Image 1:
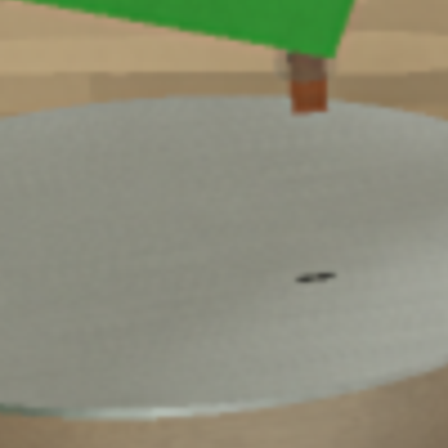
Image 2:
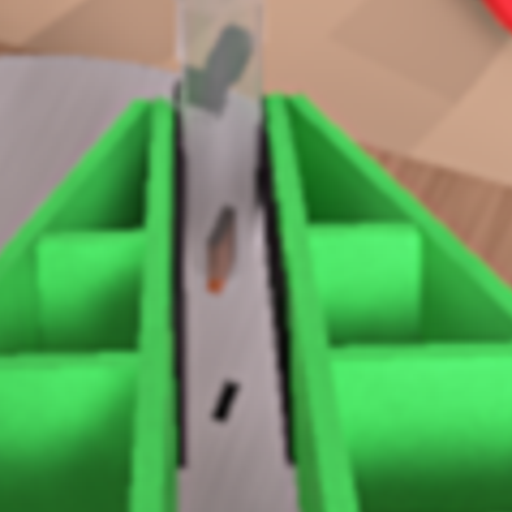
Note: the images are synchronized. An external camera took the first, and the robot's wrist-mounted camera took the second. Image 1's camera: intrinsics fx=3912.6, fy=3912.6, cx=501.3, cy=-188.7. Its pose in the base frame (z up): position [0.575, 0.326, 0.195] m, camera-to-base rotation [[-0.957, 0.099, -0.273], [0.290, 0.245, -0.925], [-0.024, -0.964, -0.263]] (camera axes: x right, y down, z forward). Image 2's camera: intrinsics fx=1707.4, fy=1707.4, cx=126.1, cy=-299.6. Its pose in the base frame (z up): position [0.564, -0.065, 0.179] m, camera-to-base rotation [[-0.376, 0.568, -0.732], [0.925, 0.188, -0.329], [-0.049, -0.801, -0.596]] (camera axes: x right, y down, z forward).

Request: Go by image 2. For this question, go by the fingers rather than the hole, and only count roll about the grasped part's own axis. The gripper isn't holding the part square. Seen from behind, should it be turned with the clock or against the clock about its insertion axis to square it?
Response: It should be turned against the clock.
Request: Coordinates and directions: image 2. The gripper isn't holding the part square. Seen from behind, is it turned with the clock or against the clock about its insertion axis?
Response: It's turned with the clock.
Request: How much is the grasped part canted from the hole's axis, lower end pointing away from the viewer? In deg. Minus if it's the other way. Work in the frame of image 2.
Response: 2.0
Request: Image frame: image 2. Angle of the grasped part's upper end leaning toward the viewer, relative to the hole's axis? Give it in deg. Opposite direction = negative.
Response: 2.0
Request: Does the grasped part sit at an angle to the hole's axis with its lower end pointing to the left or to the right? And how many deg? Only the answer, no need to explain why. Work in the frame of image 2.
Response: 0.8° left
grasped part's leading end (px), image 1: x=309, y=111
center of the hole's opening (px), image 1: x=316, y=277
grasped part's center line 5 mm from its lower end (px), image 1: x=307, y=71
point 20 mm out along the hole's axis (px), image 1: x=310, y=119
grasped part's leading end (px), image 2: x=221, y=276
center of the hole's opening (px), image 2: x=225, y=401
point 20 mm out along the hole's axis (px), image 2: x=222, y=282
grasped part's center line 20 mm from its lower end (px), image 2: x=221, y=143
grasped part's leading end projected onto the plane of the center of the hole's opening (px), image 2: x=225, y=401
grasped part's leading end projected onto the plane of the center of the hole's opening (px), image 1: x=316, y=277
